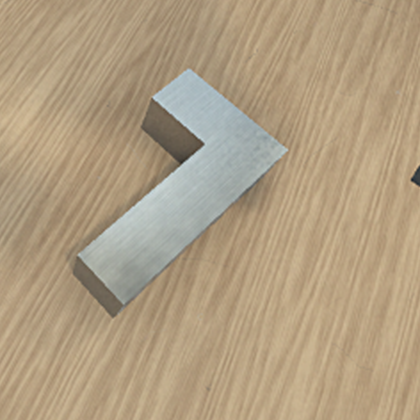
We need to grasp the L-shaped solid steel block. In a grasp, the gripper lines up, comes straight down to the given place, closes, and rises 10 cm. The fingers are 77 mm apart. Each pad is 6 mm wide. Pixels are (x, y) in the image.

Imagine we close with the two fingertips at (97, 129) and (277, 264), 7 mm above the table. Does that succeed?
Yes
